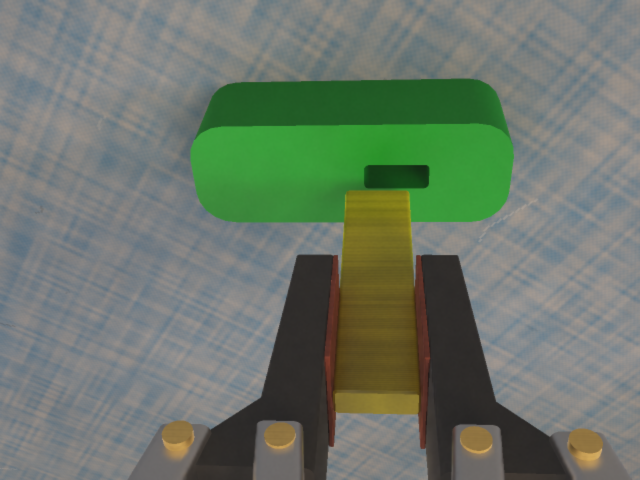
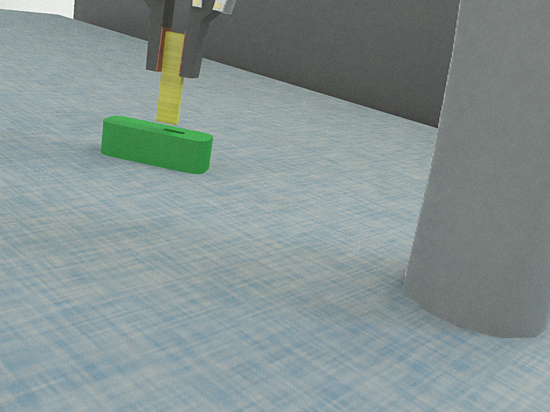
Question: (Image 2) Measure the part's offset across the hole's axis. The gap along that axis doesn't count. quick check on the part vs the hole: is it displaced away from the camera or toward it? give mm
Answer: toward the camera, 1.4 mm
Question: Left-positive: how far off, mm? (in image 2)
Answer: 5.6 mm
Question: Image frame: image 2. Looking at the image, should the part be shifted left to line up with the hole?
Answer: No
